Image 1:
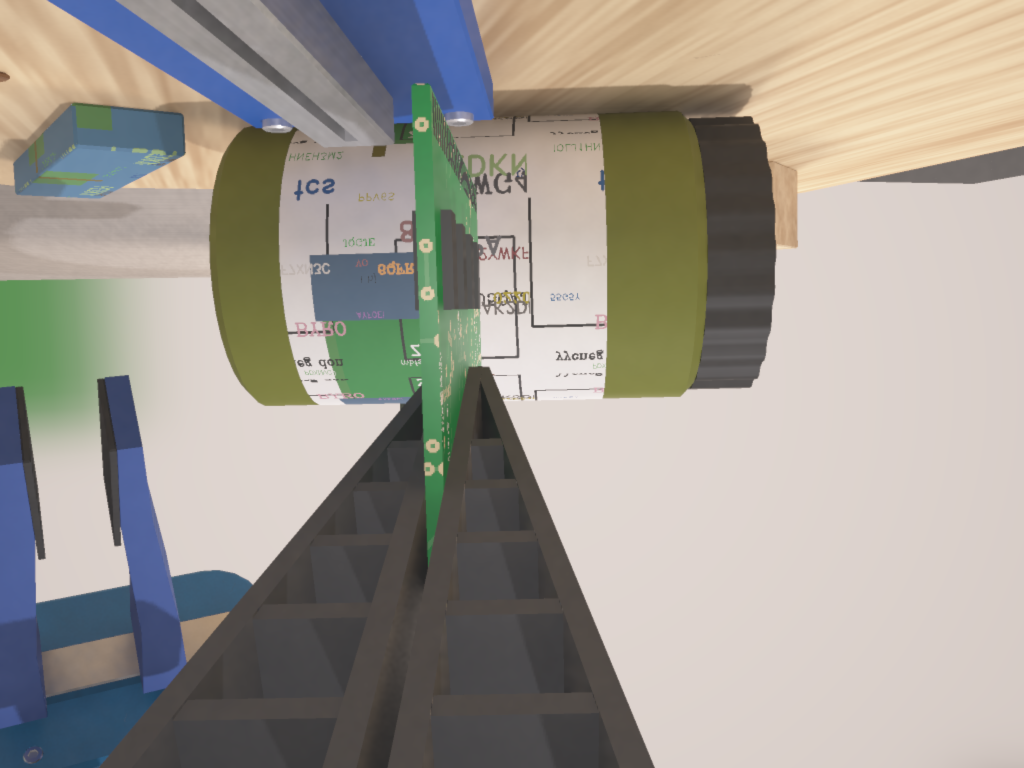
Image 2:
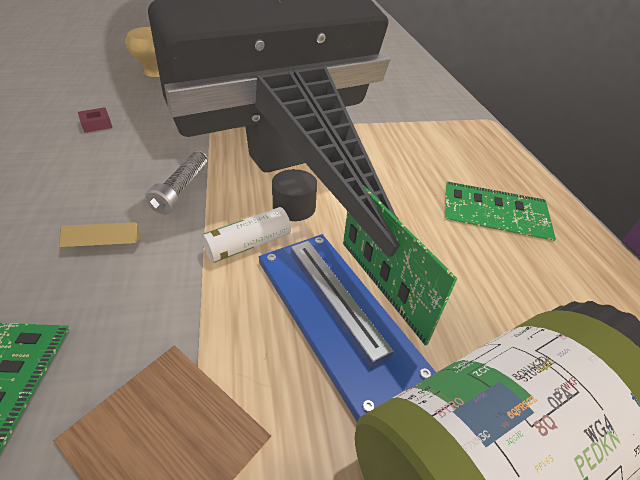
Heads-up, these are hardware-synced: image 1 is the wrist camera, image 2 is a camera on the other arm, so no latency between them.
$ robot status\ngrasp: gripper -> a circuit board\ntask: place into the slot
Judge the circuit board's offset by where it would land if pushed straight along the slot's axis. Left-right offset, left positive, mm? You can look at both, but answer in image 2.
-20.8 mm
